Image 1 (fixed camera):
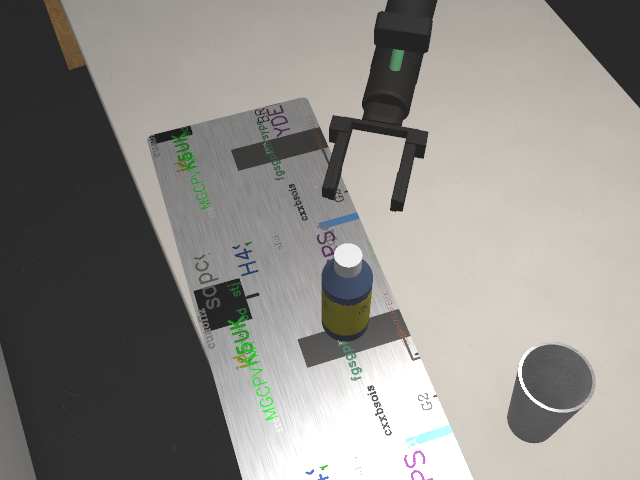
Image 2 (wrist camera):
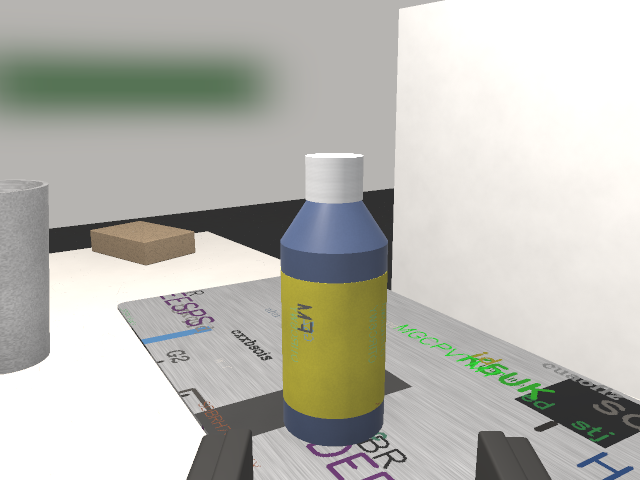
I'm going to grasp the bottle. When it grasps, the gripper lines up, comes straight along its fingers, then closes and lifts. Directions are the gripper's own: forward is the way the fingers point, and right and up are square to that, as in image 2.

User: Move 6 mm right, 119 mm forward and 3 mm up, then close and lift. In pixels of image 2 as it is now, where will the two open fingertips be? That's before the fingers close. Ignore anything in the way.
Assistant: (297, 313) and (429, 313)

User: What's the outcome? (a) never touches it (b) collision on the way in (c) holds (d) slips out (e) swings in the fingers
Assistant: b
